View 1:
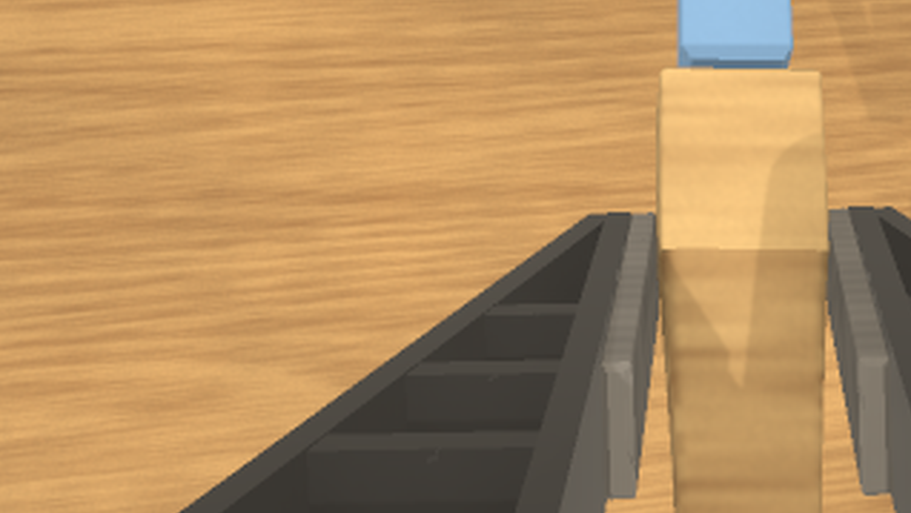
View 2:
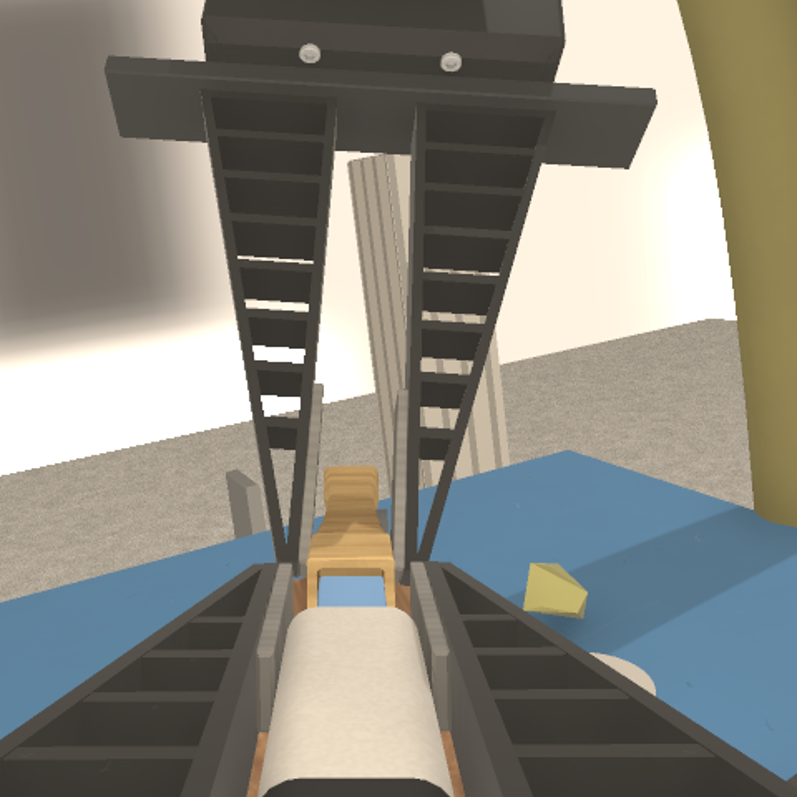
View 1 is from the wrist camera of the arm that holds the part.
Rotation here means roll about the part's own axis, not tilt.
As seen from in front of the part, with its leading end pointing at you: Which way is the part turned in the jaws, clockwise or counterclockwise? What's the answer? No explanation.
counterclockwise

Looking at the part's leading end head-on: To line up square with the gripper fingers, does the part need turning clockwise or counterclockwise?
clockwise
